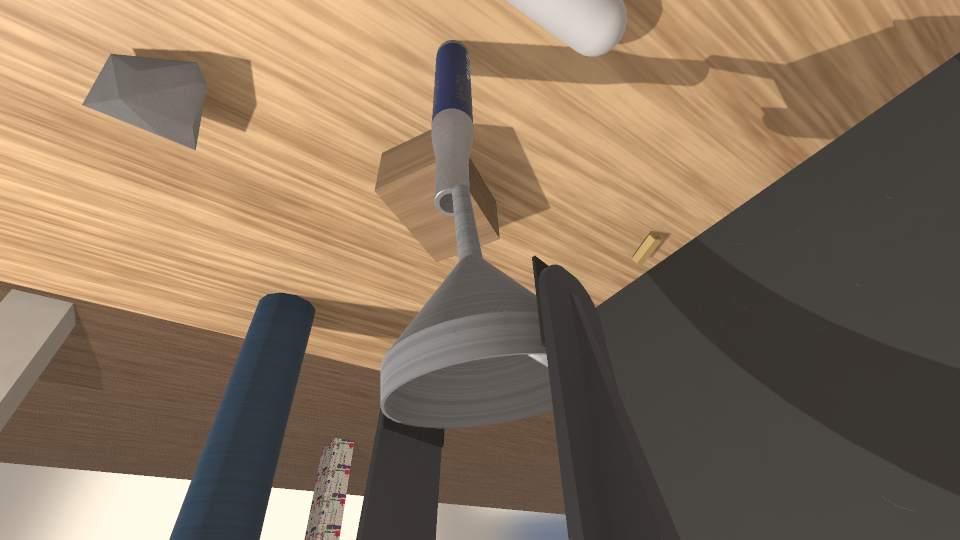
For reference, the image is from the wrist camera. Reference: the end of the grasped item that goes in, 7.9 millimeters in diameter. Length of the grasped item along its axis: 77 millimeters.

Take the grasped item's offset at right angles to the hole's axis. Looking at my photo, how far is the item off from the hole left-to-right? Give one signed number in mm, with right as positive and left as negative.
+3.2 mm
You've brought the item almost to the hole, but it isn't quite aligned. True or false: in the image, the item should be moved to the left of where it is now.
True
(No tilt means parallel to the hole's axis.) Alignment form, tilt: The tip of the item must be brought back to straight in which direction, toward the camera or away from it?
The tip must be brought back 6° away from the camera.
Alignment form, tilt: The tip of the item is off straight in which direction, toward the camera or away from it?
The tip is off straight by 6° toward the camera.
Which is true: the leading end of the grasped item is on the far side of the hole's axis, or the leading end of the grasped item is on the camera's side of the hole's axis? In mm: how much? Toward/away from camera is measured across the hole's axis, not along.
6.6 mm to the camera's side
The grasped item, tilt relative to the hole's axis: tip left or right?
left
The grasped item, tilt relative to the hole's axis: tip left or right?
left
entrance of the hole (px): (452, 203)
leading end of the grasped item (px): (460, 190)
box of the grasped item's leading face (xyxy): [451, 184, 468, 197]
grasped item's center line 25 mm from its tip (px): (468, 244)
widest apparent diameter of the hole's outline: 25 px
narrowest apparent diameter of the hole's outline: 19 px
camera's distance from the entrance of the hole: 16.0 cm
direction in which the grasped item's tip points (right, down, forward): [-0.14, -0.82, 0.55]
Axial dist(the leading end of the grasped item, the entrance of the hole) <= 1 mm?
yes
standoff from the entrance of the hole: 0.8 mm
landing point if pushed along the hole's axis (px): (460, 189)
